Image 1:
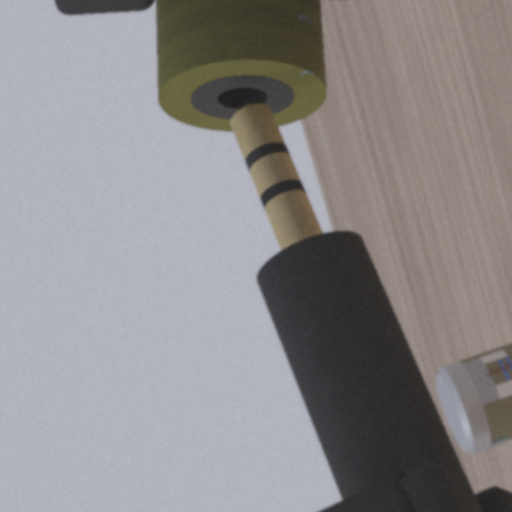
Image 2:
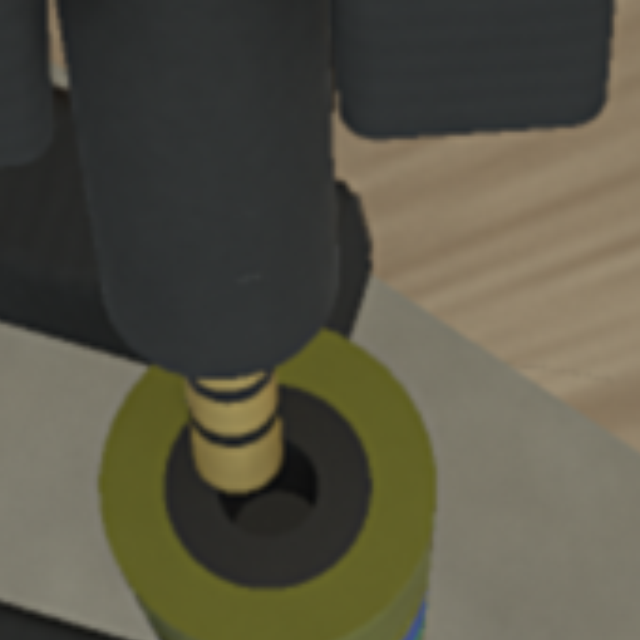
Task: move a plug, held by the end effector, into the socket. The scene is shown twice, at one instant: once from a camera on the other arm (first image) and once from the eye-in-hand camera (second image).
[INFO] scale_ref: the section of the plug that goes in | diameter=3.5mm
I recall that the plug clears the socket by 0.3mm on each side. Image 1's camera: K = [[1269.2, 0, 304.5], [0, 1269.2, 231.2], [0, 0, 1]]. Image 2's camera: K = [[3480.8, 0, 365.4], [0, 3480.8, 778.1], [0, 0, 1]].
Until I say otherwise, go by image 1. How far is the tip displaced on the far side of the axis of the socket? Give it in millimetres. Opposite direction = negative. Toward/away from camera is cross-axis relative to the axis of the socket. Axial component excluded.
-1.3

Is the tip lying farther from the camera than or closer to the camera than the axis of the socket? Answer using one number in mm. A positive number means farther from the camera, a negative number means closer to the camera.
-1.3

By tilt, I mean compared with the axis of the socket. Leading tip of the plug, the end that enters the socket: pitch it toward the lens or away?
Toward the lens

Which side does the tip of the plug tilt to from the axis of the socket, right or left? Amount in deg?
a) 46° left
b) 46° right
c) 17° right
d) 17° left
d

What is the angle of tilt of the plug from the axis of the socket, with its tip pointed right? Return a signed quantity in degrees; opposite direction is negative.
-17

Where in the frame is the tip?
(248, 111)

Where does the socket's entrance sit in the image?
(242, 98)

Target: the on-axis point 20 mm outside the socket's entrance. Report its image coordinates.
(253, 335)

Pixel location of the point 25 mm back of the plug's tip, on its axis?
(363, 390)

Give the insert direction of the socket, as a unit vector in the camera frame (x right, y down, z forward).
[-0.06, -0.95, 0.32]

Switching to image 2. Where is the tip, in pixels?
(238, 459)

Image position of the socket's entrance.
(267, 486)

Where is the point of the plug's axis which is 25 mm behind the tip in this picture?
(202, 105)

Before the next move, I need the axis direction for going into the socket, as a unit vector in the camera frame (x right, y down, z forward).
[0.01, 0.08, 1.00]

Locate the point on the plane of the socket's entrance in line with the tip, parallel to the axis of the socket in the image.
(240, 466)

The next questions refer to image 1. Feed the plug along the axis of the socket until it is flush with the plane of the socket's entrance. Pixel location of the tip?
(247, 90)
